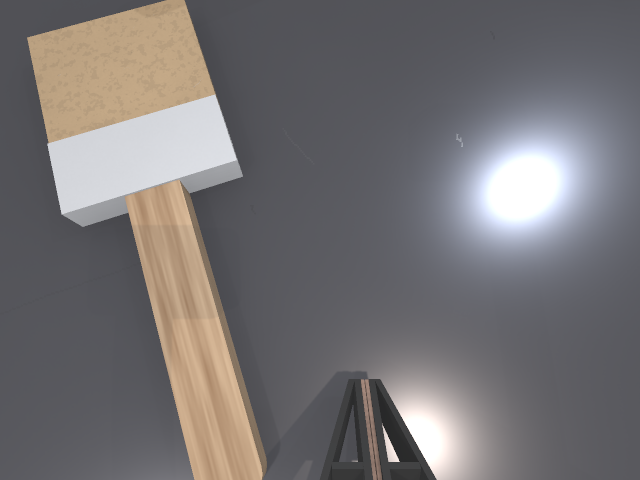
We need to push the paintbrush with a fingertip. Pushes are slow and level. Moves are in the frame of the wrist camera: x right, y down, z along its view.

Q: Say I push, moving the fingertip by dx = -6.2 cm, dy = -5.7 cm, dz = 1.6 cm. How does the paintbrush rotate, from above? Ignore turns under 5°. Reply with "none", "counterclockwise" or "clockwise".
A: clockwise

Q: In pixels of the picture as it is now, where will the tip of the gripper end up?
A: (169, 200)

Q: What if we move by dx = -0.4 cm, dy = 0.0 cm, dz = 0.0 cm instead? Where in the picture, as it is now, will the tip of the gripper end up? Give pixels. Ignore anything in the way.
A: (350, 390)
